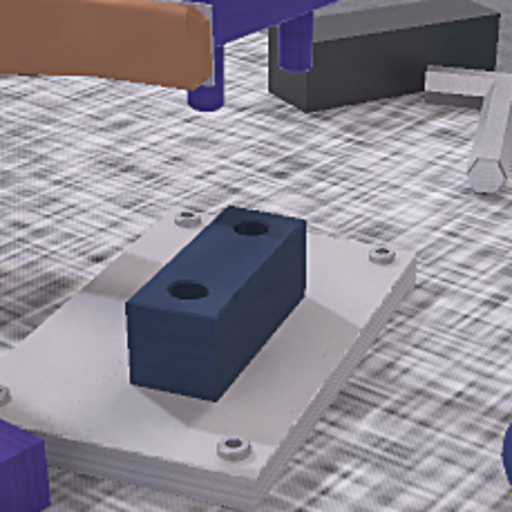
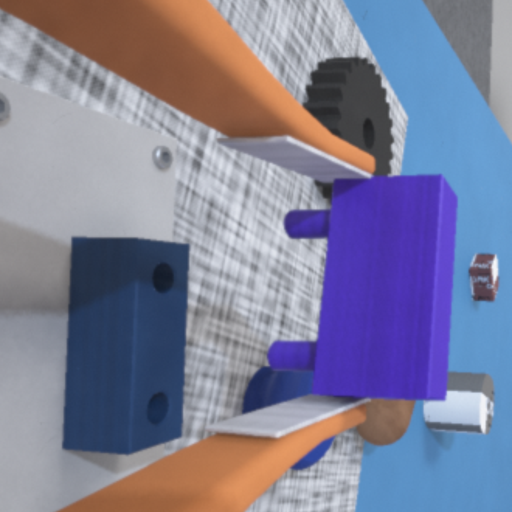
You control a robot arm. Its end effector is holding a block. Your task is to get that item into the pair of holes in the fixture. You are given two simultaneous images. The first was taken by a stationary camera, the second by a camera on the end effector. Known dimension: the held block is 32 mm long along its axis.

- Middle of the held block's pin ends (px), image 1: (252, 87)
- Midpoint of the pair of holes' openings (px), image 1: (221, 257)
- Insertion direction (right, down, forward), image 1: [-0.07, 0.81, 0.58]
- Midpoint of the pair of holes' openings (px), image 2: (162, 343)
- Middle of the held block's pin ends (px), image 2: (281, 288)
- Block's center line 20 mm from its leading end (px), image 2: (380, 288)
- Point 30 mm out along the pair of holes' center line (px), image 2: (302, 350)
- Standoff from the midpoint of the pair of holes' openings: 24.6 mm
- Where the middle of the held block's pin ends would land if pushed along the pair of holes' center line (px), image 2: (168, 284)
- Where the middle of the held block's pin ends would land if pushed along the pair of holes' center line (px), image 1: (253, 231)
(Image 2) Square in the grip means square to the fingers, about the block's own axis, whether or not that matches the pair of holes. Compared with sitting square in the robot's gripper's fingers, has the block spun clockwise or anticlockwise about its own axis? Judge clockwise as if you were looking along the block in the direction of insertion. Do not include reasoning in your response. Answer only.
Clockwise
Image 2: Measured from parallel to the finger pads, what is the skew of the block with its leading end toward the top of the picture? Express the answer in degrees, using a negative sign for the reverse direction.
-1
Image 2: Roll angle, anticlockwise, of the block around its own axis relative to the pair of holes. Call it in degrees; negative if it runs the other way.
-12
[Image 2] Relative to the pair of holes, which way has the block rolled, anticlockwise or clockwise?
Clockwise
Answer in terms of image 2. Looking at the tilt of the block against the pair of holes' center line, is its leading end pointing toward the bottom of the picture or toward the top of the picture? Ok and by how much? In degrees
1 deg down
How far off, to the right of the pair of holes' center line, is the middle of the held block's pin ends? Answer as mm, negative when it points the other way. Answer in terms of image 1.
5.3
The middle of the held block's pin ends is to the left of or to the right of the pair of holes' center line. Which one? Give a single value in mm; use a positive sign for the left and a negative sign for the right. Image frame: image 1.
-5.3
